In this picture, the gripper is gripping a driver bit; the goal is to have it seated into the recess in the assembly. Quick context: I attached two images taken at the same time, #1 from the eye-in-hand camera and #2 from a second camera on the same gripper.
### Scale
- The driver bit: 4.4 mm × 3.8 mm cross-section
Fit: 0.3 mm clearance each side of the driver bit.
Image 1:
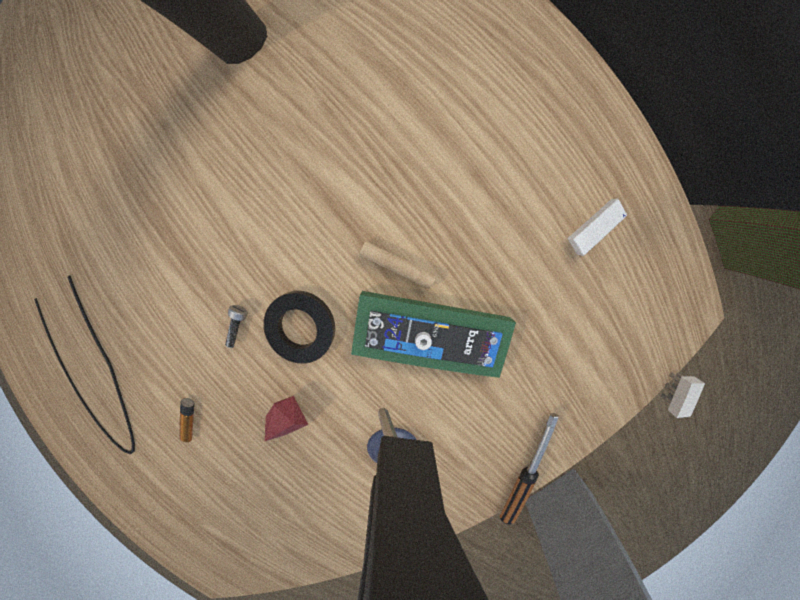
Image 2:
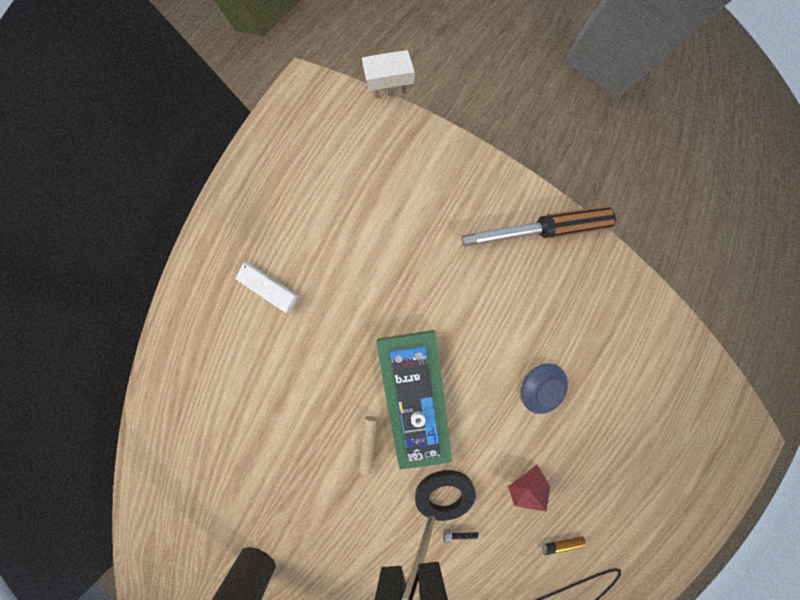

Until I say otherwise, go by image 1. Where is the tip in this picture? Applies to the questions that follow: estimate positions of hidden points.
(382, 411)

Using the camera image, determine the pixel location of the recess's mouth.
(423, 342)

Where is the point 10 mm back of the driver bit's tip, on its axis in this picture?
(386, 422)

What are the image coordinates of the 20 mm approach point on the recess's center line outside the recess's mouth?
(425, 354)

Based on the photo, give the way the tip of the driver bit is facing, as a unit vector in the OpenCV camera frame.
[-0.18, -0.08, 0.98]

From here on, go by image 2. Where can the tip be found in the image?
(431, 518)

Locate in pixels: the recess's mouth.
(418, 421)

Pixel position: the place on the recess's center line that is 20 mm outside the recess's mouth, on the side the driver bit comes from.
(419, 432)

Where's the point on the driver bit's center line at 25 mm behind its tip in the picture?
(423, 545)

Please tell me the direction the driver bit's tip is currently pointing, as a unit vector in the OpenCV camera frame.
[0.23, 0.09, 0.97]

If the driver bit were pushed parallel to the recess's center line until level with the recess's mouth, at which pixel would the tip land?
(423, 445)

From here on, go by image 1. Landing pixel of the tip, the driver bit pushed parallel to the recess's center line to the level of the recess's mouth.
(391, 338)

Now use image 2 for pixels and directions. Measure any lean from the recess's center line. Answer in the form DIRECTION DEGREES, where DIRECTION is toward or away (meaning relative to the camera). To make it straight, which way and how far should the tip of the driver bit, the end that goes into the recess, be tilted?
toward 9.1

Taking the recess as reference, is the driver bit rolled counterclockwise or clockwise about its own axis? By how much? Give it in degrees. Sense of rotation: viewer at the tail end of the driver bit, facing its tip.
Hard to tell from this view: somewhere between 17.0 degrees clockwise and 21.0 degrees counterclockwise. A closer look or another angle would help.

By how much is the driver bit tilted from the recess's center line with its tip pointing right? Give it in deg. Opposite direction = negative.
11.4

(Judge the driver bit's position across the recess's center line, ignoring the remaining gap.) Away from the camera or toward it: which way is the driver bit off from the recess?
away

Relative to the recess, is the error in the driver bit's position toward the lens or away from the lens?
Away from the lens
